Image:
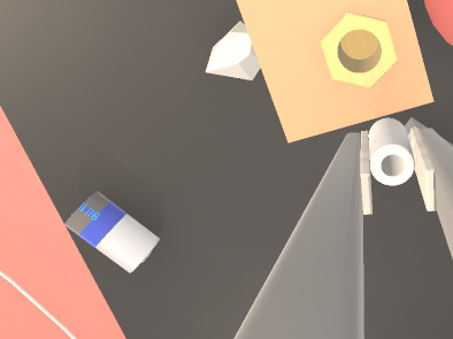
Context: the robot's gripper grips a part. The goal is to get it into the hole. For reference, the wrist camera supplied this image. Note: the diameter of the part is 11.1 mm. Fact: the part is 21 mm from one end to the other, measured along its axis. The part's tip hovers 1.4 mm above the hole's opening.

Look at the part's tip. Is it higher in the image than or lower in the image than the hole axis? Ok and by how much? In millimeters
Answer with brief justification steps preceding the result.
Leading end at (387, 136), hole at (359, 51)
Gap along the axis ≈ 1.4 mm
Pushed straight in, it lands at (387, 134)
Its miss has a component of 82.8 px down in the image
Scale that way ≈ 3.38 px/mm
Offset = 82.8 / 3.38 = 24.5 mm
Answer: 24.5 mm lower
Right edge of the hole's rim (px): (381, 51)
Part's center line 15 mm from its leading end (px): (391, 155)
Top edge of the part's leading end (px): (388, 118)
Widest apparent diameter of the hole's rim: 44 px
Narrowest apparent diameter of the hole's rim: 44 px
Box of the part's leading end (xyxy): [368, 118, 406, 153]
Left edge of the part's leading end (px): (368, 136)
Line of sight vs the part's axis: 20 degrees
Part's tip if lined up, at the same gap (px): (359, 52)
